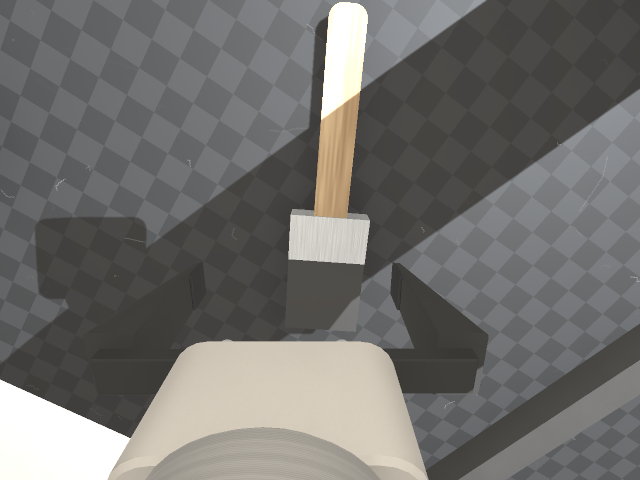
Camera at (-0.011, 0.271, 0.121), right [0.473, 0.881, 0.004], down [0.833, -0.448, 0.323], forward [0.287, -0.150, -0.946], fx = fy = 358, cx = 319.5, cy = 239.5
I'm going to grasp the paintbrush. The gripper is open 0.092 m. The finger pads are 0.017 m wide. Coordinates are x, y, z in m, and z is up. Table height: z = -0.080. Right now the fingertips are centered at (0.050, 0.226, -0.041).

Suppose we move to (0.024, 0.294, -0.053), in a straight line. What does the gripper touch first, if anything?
Nothing

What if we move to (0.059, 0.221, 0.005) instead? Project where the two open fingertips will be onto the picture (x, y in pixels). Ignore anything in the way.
(170, 353) and (411, 353)

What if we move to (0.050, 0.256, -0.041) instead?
(256, 251) and (446, 251)

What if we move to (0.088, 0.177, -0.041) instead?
(169, 372) and (338, 372)

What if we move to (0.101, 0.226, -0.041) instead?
(258, 354) and (430, 354)
